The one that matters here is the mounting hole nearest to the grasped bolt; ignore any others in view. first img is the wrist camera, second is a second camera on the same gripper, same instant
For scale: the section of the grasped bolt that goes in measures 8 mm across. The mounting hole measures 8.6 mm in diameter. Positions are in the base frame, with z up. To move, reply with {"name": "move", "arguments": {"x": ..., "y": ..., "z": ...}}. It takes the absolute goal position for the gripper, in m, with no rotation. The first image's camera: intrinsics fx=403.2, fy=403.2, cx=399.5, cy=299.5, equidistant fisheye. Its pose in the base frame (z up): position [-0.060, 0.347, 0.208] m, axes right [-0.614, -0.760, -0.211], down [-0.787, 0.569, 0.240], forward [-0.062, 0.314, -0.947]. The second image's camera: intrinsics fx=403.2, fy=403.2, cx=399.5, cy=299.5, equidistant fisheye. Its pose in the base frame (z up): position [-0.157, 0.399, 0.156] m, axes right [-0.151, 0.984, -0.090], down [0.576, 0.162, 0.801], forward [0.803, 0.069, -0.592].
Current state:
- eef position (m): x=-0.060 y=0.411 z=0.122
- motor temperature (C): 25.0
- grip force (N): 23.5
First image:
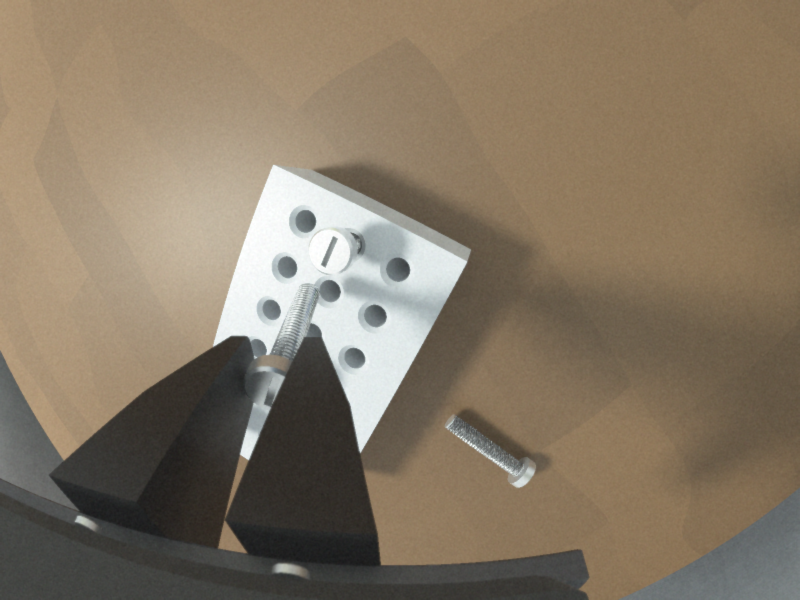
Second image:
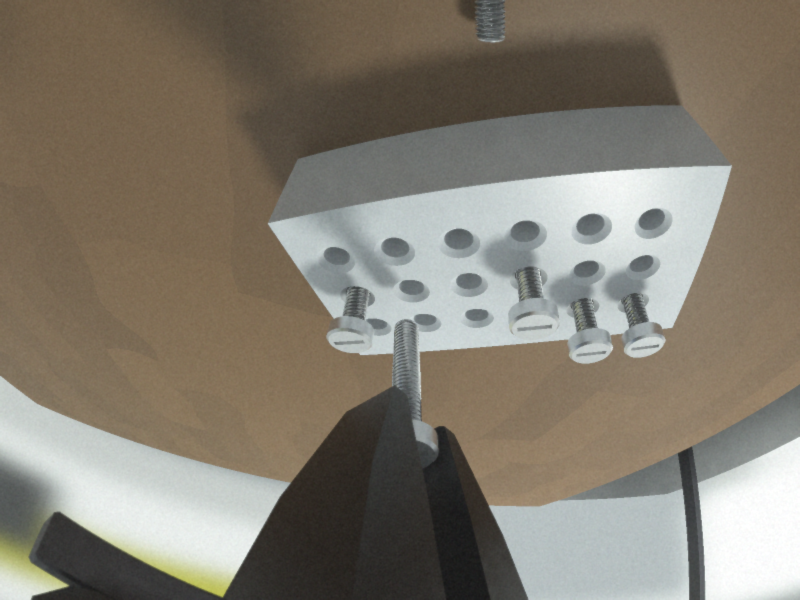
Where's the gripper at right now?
x=-0.060 y=0.411 z=0.122
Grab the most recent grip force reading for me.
23.5 N
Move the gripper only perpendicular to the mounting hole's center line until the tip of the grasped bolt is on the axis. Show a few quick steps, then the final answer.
Now at x=-0.060 y=0.411 z=0.122
Move by x=-0.003 y=0.000 z=0.000
x: -0.060 - 0.003 = -0.063
y: 0.411 + 0.000 = 0.411
z: 0.122 + 0.000 = 0.122
Answer: {"name": "move", "arguments": {"x": -0.063, "y": 0.411, "z": 0.122}}
